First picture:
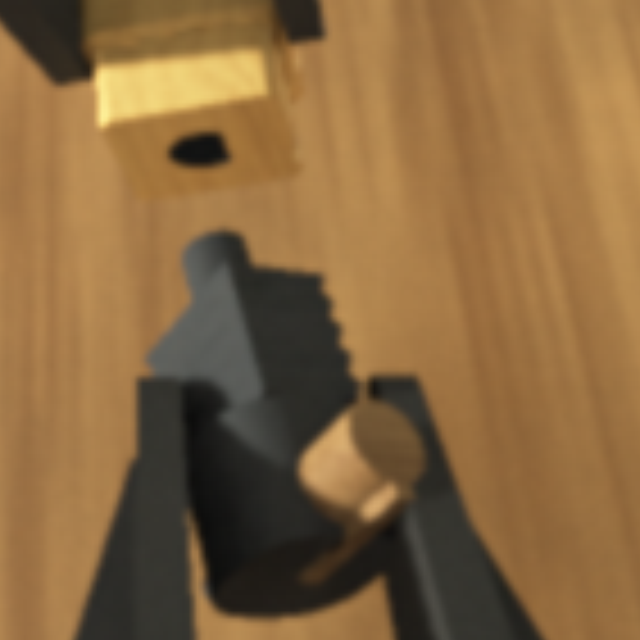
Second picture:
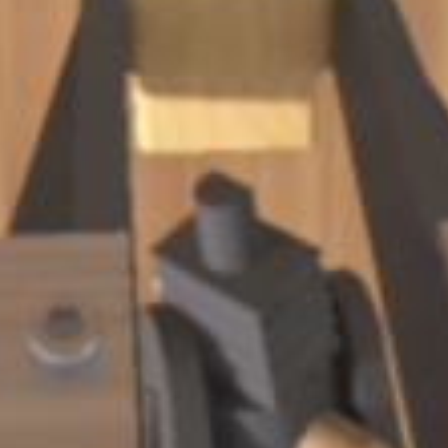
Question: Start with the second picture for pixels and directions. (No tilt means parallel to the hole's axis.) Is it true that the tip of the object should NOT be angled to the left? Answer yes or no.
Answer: yes
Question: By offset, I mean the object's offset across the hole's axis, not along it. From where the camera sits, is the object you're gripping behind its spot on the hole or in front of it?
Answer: In front
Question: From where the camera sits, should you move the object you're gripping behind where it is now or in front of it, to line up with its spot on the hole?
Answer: Behind
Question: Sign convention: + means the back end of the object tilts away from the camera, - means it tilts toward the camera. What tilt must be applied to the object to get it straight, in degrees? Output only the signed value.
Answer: +5.2
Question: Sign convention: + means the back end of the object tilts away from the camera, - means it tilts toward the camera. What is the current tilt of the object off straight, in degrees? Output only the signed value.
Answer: -5.2
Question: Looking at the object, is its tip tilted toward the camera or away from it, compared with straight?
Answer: away
